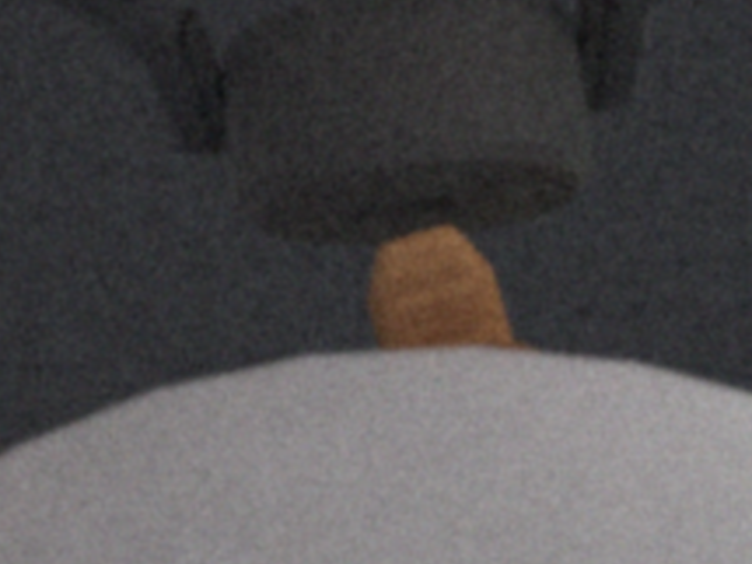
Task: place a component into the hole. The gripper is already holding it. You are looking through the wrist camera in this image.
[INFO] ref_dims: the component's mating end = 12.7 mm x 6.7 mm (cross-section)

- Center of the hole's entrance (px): x=397, y=210
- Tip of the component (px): x=415, y=238
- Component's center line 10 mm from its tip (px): x=443, y=335
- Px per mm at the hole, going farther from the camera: 2.3
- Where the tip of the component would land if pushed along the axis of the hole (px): x=412, y=206

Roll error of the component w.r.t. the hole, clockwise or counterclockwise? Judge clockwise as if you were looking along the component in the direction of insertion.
Counterclockwise

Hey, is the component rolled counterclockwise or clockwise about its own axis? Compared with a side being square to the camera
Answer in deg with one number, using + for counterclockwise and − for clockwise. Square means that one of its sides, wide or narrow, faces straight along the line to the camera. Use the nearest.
5.7

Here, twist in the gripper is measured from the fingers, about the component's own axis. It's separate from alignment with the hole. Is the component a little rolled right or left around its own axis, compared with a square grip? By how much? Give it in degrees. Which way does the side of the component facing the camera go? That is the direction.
Left, 6.2 deg

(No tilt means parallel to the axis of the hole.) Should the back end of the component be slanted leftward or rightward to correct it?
It should be slanted leftward.
